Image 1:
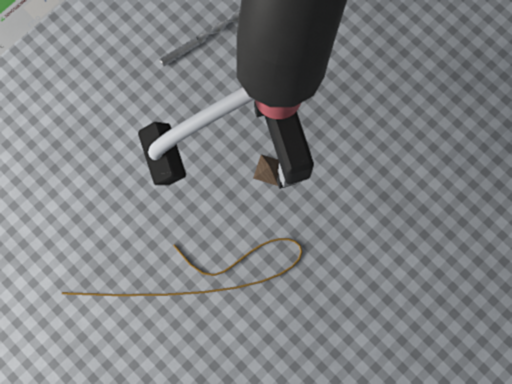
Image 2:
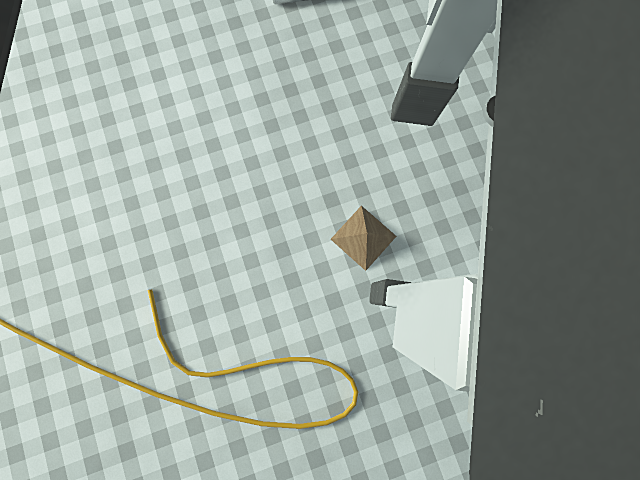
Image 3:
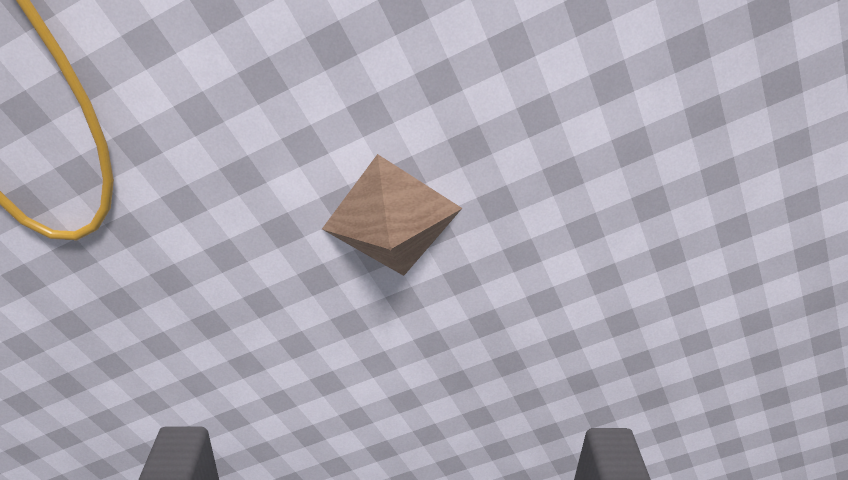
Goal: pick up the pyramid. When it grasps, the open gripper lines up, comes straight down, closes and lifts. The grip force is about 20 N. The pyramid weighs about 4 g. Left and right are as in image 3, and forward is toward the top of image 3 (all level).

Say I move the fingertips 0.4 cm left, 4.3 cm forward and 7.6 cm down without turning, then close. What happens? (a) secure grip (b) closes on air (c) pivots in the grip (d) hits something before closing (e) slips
b

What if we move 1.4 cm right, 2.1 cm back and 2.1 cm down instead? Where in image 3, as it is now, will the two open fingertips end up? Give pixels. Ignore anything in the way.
(304, 444) and (601, 445)
